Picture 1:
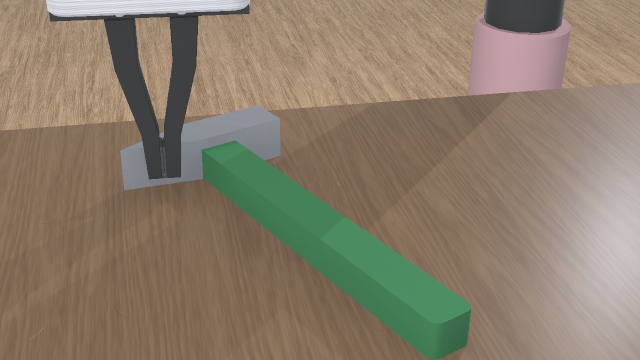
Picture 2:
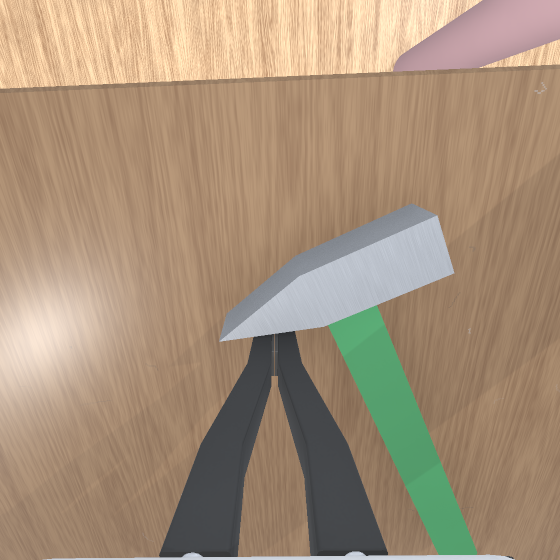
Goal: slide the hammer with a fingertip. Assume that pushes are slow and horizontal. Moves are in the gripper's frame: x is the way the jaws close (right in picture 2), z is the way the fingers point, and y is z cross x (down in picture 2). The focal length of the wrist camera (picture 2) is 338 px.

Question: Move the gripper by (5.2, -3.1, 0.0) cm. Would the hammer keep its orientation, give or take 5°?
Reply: Yes.

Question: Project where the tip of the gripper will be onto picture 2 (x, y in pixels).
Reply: (381, 283)

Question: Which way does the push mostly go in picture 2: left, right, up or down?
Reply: right
